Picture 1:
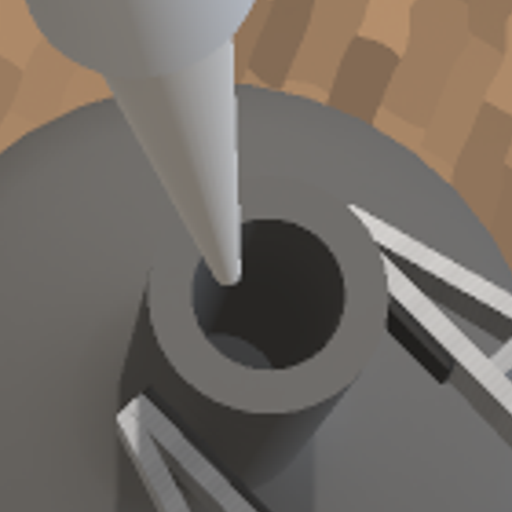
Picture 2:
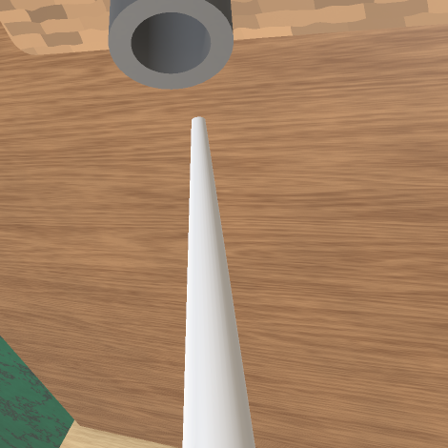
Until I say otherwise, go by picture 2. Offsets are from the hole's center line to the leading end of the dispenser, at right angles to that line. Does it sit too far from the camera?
Yes.

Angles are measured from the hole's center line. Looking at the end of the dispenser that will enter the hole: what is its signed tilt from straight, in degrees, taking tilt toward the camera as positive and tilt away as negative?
12°

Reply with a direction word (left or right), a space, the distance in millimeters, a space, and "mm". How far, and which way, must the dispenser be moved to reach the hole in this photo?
left 3.3 mm

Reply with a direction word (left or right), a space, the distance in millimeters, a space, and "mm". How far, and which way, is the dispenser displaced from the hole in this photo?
right 3.3 mm
